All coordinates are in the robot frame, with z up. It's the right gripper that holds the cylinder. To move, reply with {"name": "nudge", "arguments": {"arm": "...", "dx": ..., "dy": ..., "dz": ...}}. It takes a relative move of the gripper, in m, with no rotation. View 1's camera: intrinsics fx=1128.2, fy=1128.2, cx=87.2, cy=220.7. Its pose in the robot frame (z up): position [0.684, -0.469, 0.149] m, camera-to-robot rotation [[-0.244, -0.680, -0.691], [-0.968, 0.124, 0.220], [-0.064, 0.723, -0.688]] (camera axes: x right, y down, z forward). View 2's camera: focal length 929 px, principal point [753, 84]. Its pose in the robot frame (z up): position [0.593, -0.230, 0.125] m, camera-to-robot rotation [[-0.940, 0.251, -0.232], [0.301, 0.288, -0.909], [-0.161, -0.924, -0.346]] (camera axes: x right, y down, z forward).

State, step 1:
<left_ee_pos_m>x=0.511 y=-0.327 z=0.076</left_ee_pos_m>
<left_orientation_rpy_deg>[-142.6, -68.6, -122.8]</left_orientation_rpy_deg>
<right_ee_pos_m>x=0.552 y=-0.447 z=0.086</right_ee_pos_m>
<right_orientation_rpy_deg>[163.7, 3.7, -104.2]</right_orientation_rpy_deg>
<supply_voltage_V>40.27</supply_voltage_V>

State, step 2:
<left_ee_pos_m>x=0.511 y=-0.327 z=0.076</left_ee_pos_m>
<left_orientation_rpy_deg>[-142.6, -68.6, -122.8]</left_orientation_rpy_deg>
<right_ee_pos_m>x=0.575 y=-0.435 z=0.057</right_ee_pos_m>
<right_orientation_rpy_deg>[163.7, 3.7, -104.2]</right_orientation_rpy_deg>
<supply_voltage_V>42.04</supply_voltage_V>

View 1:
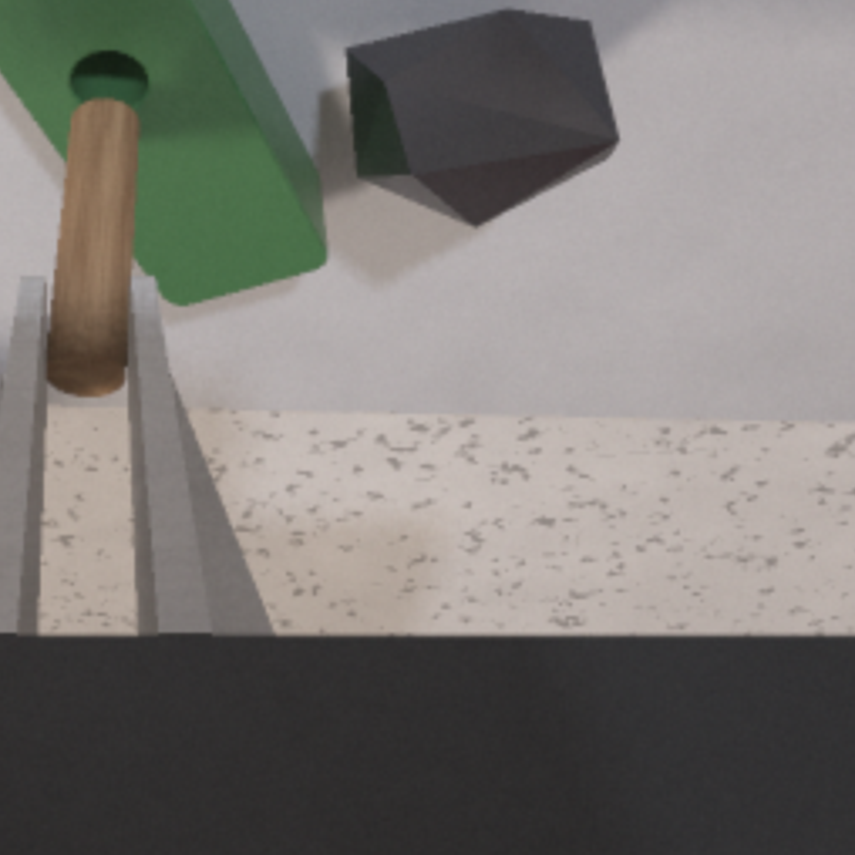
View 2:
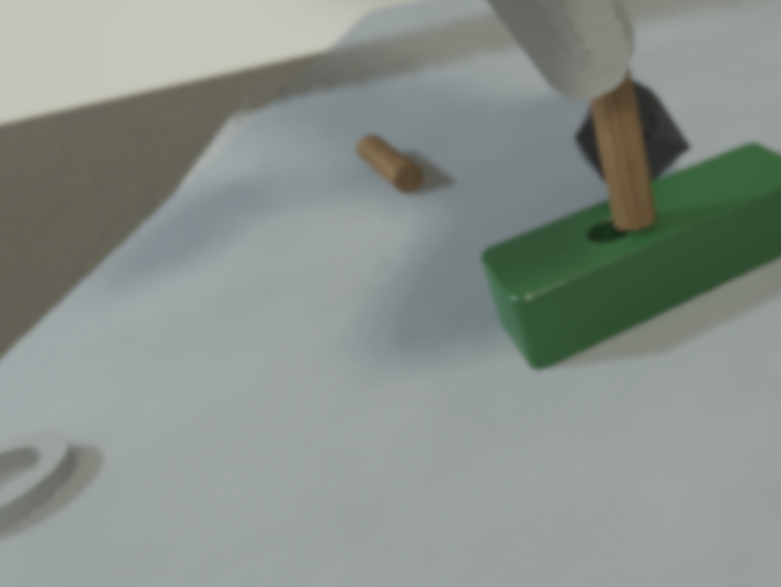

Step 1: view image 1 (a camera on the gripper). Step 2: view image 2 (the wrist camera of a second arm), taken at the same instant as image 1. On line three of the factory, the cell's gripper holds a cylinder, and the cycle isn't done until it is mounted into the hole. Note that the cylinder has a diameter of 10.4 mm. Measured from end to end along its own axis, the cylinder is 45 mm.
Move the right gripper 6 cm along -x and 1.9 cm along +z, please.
{"name": "nudge", "arguments": {"arm": "right", "dx": -0.060, "dy": 0.000, "dz": 0.019}}
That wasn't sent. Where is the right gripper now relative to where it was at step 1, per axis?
x=0.023 y=0.012 z=-0.029
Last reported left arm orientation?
[-142.6, -68.6, -122.8]
